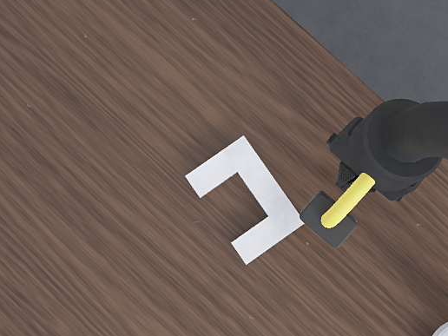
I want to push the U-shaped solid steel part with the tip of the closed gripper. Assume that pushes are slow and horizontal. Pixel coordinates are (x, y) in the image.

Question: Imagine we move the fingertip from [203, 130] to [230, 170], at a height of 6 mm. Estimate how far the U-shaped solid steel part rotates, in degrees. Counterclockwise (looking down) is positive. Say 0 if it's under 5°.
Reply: 0
